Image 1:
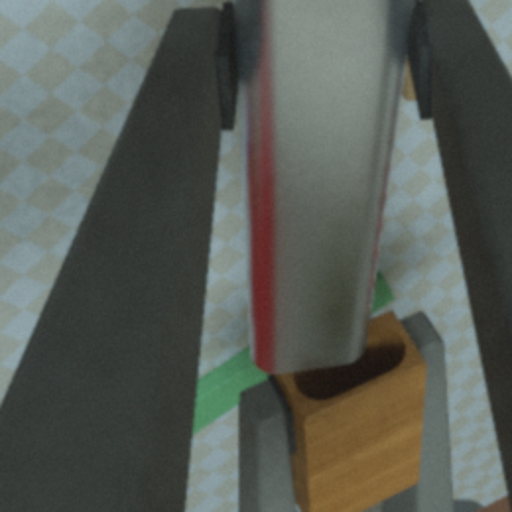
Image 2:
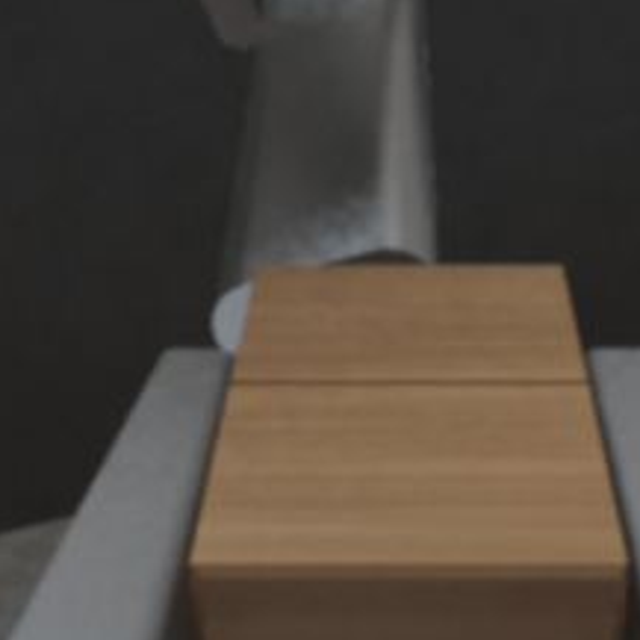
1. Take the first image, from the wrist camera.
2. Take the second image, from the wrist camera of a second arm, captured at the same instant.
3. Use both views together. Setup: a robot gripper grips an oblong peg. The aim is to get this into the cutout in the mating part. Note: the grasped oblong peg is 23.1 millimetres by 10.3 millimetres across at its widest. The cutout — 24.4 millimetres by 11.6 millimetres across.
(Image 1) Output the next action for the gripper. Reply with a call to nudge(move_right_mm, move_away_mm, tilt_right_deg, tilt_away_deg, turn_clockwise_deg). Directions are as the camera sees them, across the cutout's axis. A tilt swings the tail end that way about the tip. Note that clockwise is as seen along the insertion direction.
nudge(8.2, 1.9, -3, 8, -17)

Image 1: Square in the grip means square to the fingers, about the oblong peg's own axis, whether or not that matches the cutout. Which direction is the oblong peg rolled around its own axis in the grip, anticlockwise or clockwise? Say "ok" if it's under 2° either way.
Anticlockwise
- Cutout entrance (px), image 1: (350, 361)
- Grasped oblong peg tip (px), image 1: (308, 344)
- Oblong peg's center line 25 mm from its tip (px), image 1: (311, 284)
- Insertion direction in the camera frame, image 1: [-0.01, 0.75, 0.66]
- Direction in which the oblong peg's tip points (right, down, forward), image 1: [-0.07, 0.65, 0.76]
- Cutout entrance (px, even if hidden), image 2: (408, 337)
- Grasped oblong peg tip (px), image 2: (325, 310)
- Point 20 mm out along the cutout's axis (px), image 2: (408, 258)
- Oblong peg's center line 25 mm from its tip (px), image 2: (332, 190)
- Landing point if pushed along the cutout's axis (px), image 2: (320, 353)
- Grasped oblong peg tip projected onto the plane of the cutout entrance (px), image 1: (310, 372)

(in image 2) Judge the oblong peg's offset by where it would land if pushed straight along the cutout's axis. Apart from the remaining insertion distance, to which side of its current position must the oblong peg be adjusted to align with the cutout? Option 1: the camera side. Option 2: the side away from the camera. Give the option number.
1

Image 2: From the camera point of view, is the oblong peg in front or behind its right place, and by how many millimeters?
Behind, 2 mm
